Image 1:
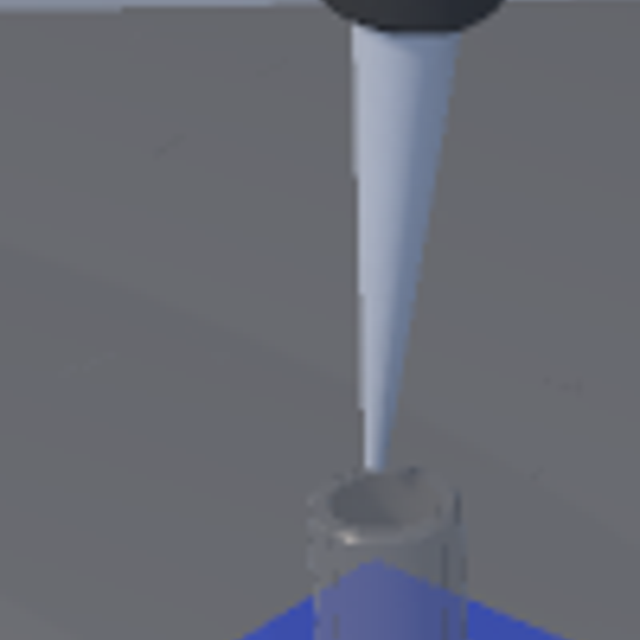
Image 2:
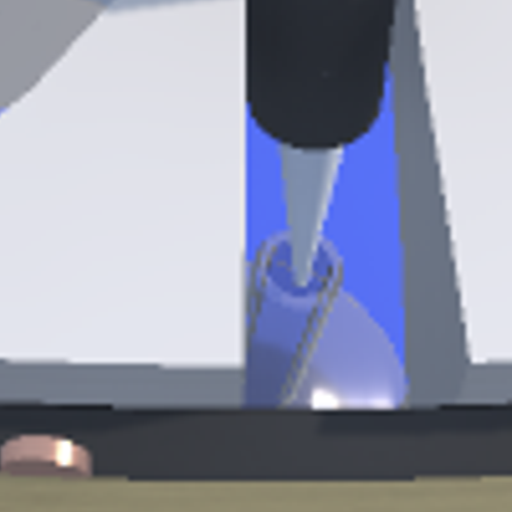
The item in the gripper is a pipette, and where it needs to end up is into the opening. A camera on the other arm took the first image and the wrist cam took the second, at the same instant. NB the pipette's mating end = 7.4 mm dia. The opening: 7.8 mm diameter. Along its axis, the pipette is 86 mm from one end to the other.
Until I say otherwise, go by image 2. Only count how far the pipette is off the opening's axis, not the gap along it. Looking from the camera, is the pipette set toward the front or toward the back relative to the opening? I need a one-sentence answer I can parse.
It is set toward the front.
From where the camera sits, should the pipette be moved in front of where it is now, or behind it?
behind
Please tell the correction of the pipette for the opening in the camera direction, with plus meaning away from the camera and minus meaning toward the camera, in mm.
+2.6 mm
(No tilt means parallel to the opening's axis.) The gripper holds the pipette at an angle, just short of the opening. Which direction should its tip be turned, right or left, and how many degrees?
Left, 7 degrees
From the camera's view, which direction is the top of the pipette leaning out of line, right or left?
Left
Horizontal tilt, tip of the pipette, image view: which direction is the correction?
Left
